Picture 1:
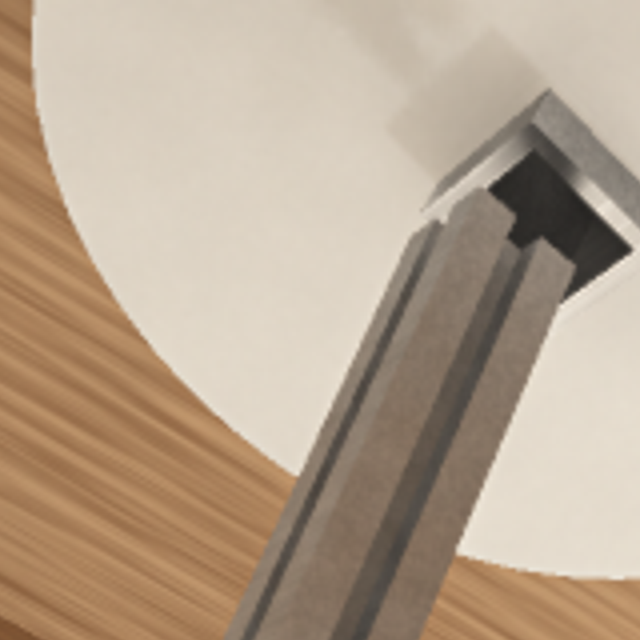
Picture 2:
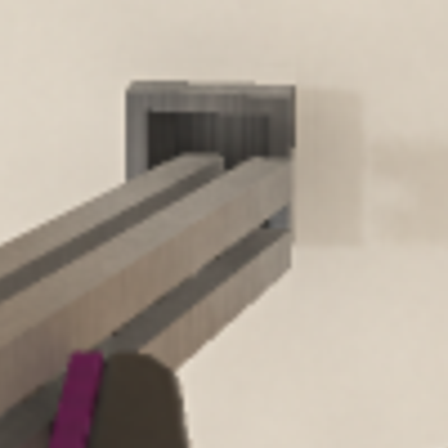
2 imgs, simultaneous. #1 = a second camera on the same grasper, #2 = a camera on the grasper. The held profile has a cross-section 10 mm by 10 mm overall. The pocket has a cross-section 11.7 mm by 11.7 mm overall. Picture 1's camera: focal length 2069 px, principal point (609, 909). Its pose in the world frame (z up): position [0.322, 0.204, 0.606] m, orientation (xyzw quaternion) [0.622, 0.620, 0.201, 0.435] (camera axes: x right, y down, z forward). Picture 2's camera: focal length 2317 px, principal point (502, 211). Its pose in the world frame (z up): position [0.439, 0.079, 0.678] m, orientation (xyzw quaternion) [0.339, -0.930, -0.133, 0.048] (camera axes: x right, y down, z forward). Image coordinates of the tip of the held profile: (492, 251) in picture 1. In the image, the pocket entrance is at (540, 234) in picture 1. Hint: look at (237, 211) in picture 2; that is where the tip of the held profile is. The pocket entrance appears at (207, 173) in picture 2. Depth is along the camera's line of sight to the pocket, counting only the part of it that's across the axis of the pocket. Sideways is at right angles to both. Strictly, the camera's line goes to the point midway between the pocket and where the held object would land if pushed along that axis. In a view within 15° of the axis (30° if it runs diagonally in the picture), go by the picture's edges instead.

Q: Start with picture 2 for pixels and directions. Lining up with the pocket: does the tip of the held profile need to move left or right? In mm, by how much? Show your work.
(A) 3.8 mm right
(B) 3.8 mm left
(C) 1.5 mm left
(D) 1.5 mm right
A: Leading end at (237, 211), pocket at (207, 173)
Gap along the axis ≈ 7.3 mm
Pushed straight in, it lands at (245, 189)
Its miss has a component of 41.3 px right
Scale that way ≈ 10.8 px/mm
Offset = 41.3 / 10.8 = 3.8 mm
So: B
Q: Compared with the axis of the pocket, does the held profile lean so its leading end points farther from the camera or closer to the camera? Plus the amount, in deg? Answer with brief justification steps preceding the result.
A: Leading end at (237, 211)
50 mm back along its center line: (87, 312)
If it were straight, that would be at (157, 413)
The difference has a component of 62.6 px closer to the camera
At about 13.49 px/mm, that's 62.6 / 13.49 = 4.6 mm
Its back end leans asin(4.6 / 50) = 5° that way, so its leading end points farther from the camera
So: 5° farther
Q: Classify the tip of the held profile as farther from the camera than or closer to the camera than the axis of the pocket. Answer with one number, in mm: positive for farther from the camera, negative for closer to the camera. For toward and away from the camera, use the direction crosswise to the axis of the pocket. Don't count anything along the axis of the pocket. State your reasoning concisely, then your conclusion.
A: Picture 2: leading end at (237, 211), pocket at (207, 173)
Picture 1: leading end at (492, 251), pocket at (540, 234)
Let g be the gap along the axis, d the offset away from picture 2's camera, and s the offset to the right in picture 2
s ≈ 3.8 mm
In picture 2 it looks 2.0 mm out along the axis: 0.29 g + 0.96 d - 0.03 s = 2.0
In picture 1 it looks 2.9 mm out along the axis: 0.66 g - 0.56 d - 0.5 s = 2.9
Solving: g = 7.3 mm, d = 0.0 mm
So: 0.0
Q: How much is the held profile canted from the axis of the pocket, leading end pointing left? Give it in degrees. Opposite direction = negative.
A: -8
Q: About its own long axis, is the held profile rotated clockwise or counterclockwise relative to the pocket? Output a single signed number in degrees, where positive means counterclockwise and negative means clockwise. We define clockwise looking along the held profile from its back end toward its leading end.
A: 0
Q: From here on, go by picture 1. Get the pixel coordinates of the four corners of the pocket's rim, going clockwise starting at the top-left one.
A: (447, 219), (534, 148), (635, 250), (546, 314)
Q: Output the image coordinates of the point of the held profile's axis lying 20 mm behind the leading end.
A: (406, 445)
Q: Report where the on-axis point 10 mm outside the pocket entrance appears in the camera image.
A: (502, 310)
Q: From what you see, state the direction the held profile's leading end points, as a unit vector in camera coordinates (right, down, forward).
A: [0.31, -0.87, 0.39]
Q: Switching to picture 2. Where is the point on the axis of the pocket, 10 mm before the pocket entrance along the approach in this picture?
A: (194, 203)
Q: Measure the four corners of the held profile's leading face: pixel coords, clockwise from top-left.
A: (183, 153), (293, 159), (290, 269), (181, 263)
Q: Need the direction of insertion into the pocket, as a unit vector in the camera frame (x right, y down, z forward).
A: [0.00, -0.28, 0.96]
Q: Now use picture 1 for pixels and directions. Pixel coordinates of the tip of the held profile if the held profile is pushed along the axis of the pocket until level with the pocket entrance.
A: (521, 196)
